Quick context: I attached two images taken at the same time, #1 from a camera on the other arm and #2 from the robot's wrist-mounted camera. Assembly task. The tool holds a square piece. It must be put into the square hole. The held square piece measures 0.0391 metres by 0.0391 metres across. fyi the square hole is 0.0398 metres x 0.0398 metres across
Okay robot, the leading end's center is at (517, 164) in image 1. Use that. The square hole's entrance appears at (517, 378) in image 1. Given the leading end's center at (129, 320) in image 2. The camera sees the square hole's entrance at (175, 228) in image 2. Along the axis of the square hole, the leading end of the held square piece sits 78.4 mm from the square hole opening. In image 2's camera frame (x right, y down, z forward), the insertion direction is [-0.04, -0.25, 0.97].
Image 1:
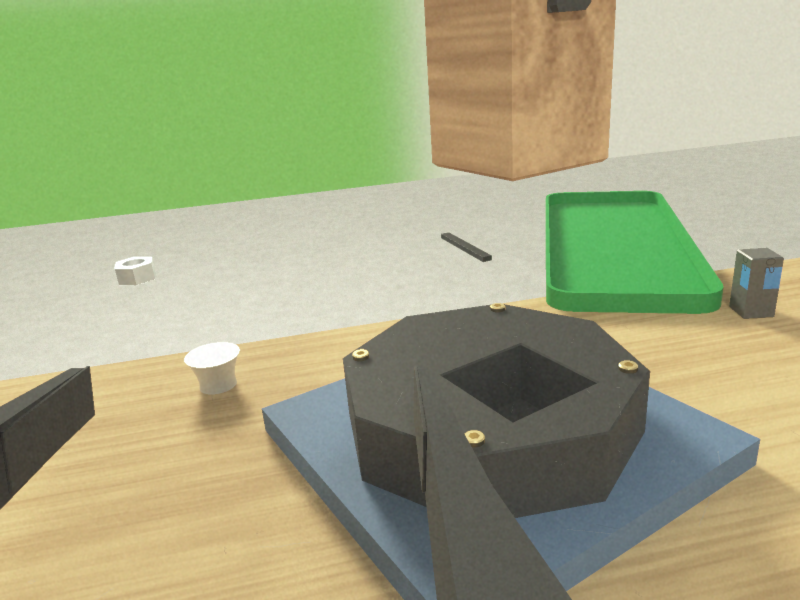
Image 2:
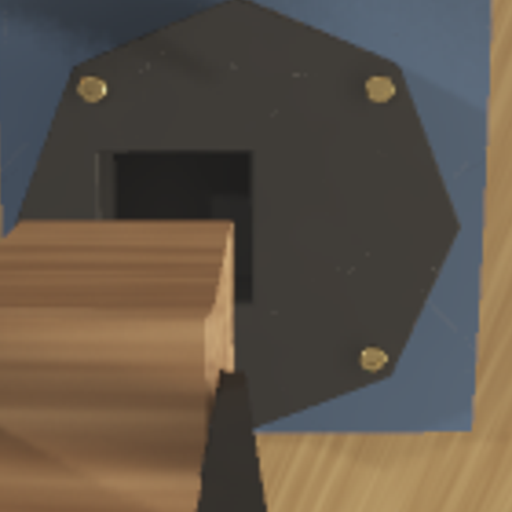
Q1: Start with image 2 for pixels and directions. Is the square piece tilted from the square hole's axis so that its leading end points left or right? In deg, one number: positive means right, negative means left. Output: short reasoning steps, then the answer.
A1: Leading end at (129, 320)
50 mm back along its center line: (83, 428)
If it were straight, that would be at (80, 425)
The difference has a component of 2.8 px right
At about 6.74 px/mm, that's 2.8 / 6.74 = 0.4 mm
Its back end leans asin(0.4 / 50) = 0° that way
Answer: 0
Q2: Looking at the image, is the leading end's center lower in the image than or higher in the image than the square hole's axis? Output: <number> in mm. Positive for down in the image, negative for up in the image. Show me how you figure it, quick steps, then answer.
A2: Leading end at (129, 320), square hole at (175, 228)
Gap along the axis ≈ 78.4 mm
Pushed straight in, it lands at (173, 228)
Its miss has a component of 0.1 px up in the image
Scale that way ≈ 3.76 px/mm
Offset = 0.1 / 3.76 = 0.0 mm
Answer: 0.0
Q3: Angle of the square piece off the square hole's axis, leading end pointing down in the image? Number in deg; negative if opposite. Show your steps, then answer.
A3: Leading end at (129, 320)
50 mm back along its center line: (83, 428)
If it were straight, that would be at (80, 425)
The difference has a component of 2.6 px down in the image
At about 6.37 px/mm, that's 2.6 / 6.37 = 0.4 mm
Its back end leans asin(0.4 / 50) = 0° that way
Answer: 0
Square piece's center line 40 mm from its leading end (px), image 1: (517, 28)
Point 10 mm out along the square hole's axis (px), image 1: (517, 353)
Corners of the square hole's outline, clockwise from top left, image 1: (441, 374), (521, 343), (597, 381), (512, 421)
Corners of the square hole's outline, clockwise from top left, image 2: (97, 153), (251, 153), (251, 302), (102, 301)
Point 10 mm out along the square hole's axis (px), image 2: (170, 237)
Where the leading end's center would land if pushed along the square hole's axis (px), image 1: (517, 378)
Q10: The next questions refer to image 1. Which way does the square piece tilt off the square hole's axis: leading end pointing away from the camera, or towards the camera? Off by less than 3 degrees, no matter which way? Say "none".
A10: none
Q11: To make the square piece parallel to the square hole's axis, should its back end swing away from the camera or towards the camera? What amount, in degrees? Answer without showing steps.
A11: Towards, 1 degree
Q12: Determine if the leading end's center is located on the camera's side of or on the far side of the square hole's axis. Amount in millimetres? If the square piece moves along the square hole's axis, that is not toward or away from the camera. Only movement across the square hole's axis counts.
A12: Camera's side, 0.2 mm
